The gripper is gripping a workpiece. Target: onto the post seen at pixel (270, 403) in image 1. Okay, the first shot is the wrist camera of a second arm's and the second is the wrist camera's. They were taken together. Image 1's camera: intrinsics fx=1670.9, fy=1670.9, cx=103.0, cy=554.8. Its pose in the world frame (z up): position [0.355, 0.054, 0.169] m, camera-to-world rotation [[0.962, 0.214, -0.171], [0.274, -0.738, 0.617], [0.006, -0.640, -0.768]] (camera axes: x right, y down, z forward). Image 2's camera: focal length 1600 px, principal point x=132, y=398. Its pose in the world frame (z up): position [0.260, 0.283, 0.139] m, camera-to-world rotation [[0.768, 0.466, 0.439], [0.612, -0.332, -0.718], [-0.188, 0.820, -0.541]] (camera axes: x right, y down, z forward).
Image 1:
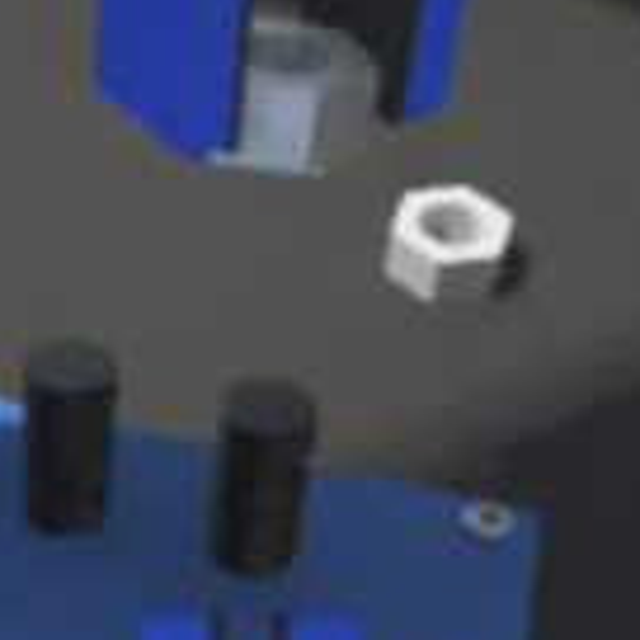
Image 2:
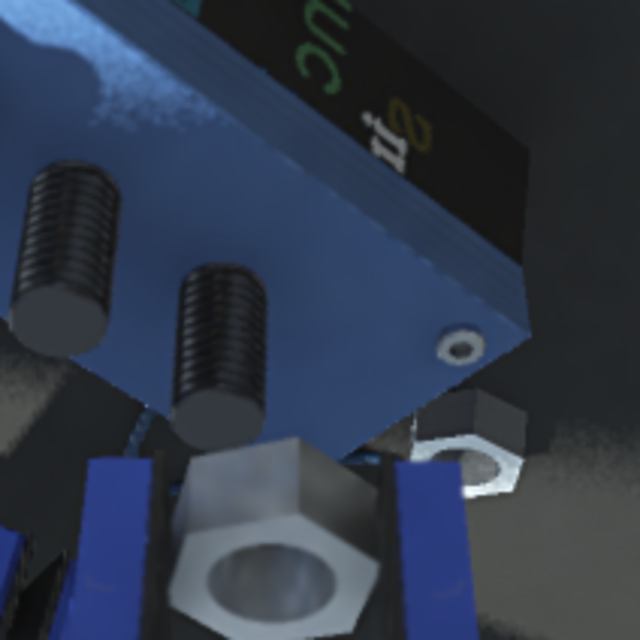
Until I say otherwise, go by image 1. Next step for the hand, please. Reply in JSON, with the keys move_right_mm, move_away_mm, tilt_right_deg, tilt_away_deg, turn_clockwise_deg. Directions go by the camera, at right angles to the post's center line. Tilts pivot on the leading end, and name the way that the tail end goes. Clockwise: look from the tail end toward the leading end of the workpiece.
{"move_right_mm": 3.3, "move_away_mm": -14.2, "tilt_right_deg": 1, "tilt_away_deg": -2, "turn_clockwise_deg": 0}
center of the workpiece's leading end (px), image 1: x=273, y=137
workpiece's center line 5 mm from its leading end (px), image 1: x=278, y=88
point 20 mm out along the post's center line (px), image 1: x=297, y=221
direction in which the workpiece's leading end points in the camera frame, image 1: [-0.04, 0.79, 0.61]
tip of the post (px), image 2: x=217, y=423
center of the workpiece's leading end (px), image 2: x=272, y=505
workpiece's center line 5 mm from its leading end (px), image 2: x=271, y=551
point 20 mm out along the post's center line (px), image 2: x=210, y=584
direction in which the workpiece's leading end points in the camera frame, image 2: [0.07, -0.72, 0.70]
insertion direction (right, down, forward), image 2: [0.07, -0.74, 0.67]
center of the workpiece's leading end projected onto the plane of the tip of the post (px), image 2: x=274, y=330
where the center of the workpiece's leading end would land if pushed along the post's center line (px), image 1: x=248, y=324

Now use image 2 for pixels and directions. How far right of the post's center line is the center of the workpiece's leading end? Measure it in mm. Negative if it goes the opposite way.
5.3

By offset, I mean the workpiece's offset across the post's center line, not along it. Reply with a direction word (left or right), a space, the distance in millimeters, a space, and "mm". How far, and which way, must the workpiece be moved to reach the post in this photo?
left 5.3 mm
